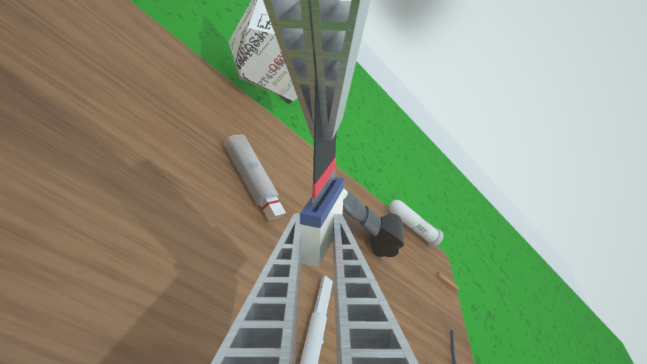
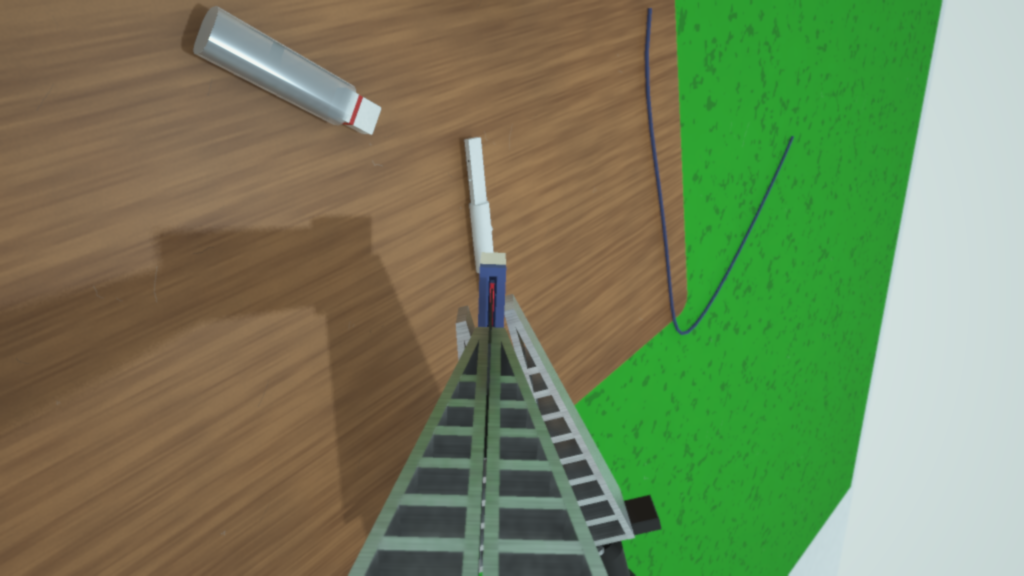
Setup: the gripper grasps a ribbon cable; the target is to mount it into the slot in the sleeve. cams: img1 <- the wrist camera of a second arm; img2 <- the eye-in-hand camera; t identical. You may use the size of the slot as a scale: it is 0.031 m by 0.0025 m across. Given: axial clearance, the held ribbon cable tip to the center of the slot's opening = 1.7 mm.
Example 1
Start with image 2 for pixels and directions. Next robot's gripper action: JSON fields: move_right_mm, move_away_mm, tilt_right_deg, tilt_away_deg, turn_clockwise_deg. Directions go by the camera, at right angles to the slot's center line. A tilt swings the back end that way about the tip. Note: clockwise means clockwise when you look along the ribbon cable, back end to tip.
{"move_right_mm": 0.0, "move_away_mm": 0.0, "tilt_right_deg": 0, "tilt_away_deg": 0, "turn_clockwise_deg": 0}
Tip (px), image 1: (324, 190)
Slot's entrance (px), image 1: (324, 194)
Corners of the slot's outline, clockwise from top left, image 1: (331, 179), (336, 179), (315, 212), (309, 210)
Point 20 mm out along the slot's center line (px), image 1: (326, 150)
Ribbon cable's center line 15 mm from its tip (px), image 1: (325, 158)
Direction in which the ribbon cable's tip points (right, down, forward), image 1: [-0.03, 0.90, 0.44]
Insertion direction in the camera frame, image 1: [-0.03, 0.90, 0.44]
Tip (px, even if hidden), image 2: (490, 323)
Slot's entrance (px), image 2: (491, 322)
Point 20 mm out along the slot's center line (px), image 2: (490, 343)
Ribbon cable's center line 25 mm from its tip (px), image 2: (489, 351)
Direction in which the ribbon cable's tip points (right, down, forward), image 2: [-0.02, -0.27, 0.96]
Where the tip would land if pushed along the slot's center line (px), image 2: (490, 322)
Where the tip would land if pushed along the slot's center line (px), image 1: (324, 194)
